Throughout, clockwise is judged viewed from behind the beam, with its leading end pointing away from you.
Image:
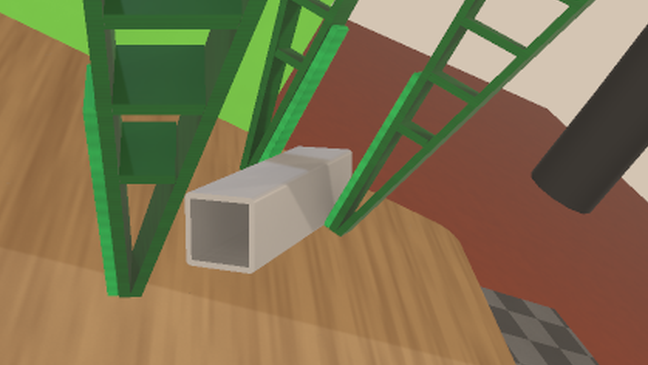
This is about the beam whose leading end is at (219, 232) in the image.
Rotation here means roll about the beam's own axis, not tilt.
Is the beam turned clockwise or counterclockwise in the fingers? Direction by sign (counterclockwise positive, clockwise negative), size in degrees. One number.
-28
